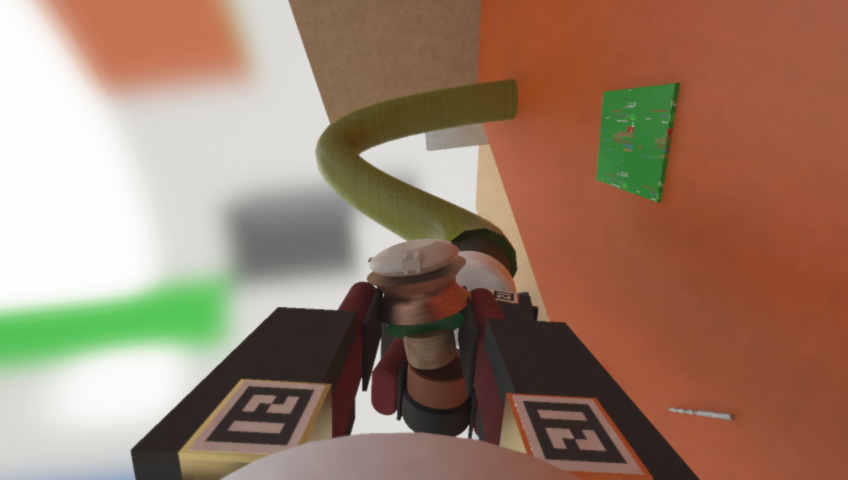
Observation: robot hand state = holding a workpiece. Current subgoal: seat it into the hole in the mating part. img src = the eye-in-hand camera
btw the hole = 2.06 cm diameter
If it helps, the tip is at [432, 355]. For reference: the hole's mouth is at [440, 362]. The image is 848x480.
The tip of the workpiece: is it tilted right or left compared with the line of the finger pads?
Right
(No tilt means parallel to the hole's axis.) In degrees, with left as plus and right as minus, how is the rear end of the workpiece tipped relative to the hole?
+13°
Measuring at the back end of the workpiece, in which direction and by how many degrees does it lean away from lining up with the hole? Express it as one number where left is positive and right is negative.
+13°
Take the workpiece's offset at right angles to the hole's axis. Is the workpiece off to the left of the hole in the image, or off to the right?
It's off to the left.
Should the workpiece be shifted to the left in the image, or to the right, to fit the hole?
It should be shifted to the right.
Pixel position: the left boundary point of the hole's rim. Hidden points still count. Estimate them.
[414, 359]
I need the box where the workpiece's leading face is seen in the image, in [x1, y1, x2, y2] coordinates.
[408, 343, 456, 369]
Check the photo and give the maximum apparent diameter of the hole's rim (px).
51
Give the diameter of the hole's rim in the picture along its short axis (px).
29
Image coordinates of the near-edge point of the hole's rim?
[439, 378]
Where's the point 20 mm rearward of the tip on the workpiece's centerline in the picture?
[423, 309]
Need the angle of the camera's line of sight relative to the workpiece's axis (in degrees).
60
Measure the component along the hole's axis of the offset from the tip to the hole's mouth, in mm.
2
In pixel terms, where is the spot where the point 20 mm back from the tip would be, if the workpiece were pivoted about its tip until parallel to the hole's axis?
[435, 309]
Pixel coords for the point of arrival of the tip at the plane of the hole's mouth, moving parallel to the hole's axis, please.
[431, 360]
